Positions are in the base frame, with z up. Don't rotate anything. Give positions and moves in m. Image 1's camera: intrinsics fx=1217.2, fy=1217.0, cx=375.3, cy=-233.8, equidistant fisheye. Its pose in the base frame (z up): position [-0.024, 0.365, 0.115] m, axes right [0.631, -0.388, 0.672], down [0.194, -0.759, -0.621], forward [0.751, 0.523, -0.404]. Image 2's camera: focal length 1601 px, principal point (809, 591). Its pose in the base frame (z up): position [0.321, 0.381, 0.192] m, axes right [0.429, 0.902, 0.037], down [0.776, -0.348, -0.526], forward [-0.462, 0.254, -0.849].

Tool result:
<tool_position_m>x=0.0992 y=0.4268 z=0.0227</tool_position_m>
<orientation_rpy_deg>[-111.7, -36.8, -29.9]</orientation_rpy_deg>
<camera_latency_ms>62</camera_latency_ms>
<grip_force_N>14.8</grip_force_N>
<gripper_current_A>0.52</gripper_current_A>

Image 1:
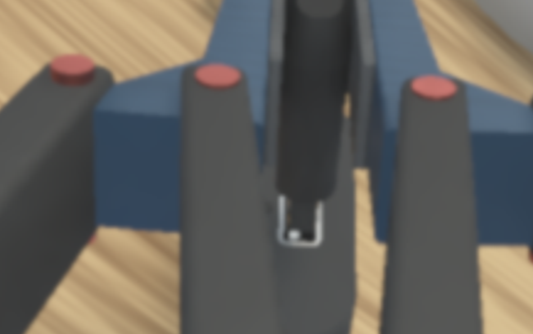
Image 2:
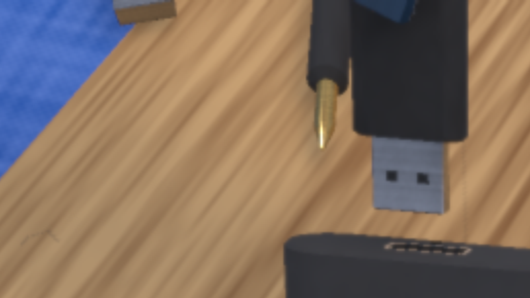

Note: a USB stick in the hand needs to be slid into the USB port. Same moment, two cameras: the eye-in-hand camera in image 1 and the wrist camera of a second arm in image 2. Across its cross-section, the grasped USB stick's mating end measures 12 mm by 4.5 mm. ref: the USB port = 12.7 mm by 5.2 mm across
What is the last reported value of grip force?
14.8 N
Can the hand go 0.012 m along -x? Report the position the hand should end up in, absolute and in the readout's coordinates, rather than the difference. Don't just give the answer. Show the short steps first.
Now at x=0.0992 y=0.4268 z=0.0227
Move by x=-0.0120 y=0.0000 z=0.0000
x: 0.0992 - 0.0120 = 0.0872
y: 0.4268 + 0.0000 = 0.4268
z: 0.0227 + 0.0000 = 0.0227
Answer: x=0.0872 y=0.4268 z=0.0227
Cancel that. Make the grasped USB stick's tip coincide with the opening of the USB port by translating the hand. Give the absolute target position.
x=0.1038 y=0.4273 z=0.0177
